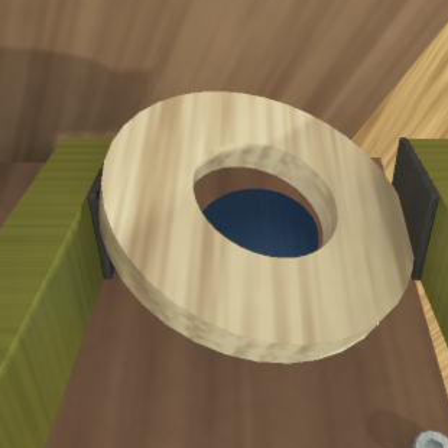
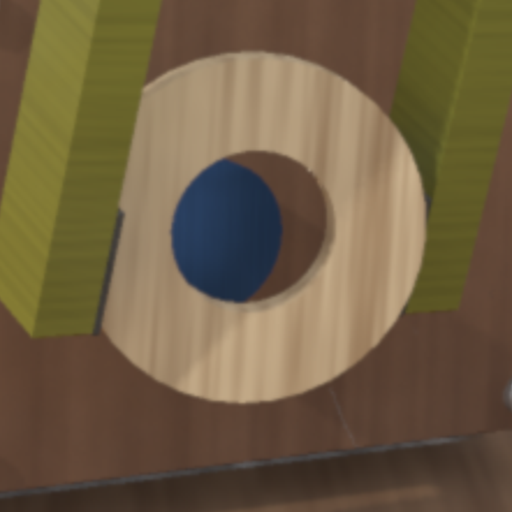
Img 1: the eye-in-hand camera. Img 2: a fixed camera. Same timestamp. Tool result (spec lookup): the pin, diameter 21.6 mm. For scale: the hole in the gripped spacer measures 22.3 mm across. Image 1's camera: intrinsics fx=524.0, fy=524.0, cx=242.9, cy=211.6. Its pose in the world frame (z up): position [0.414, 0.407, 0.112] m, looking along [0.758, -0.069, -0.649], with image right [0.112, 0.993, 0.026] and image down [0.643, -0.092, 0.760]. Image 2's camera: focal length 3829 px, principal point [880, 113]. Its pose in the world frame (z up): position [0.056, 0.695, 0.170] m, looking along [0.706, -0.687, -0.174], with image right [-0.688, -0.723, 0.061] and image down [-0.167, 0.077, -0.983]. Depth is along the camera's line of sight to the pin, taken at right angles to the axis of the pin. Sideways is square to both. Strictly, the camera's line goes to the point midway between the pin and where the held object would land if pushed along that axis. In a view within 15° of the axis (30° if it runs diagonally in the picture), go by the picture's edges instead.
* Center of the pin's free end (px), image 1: [255, 234]
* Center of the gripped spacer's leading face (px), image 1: [255, 219]
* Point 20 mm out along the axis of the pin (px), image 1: [259, 147]
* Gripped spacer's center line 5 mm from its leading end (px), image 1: [266, 197]
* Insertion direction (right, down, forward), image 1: [-0.01, 0.65, 0.76]
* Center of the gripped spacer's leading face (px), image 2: [245, 223]
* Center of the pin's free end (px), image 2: [211, 238]
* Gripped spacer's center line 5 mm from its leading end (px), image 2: [253, 231]
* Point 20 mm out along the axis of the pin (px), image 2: [281, 268]
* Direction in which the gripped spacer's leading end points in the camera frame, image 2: [-0.35, -0.19, 0.92]
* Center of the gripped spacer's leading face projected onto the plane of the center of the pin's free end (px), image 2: [215, 210]
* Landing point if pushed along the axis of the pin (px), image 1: [254, 252]

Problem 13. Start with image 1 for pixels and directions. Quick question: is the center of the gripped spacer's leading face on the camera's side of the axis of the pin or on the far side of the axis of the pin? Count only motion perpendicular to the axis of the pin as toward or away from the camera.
Camera's side

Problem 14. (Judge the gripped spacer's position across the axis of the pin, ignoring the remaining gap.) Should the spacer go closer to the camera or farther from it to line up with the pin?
Farther

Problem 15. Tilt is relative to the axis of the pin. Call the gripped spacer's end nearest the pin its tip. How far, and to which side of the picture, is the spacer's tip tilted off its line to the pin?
16° to the left

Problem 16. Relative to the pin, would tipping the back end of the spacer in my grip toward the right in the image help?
No

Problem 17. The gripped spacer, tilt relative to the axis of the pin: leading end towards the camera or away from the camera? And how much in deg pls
Towards, 1°
